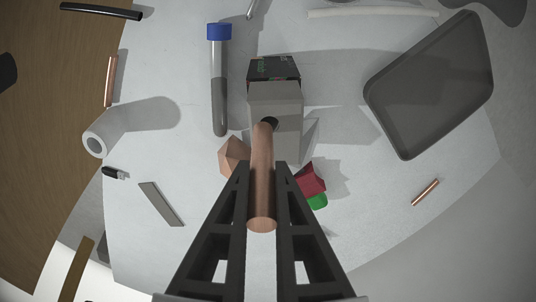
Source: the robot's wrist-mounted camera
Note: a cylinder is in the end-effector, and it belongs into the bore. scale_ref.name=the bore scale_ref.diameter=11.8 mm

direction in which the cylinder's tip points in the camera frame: [0.00, -0.62, 0.78]

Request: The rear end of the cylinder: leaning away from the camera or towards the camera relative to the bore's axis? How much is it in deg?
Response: 0.1 degrees away
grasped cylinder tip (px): (262, 129)

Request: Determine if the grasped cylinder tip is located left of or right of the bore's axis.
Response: left

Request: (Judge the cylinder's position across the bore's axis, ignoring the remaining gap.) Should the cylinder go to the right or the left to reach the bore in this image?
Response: The right
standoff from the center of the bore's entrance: 4 mm
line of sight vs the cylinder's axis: 33.0 degrees
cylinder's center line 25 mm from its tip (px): (262, 158)
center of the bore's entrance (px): (269, 125)
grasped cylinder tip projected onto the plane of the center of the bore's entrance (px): (262, 125)
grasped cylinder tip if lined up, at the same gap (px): (269, 129)
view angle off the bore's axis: 31.6 degrees

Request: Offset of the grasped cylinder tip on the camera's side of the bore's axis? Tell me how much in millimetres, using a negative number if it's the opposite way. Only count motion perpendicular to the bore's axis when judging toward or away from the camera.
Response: -1
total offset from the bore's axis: 4 mm
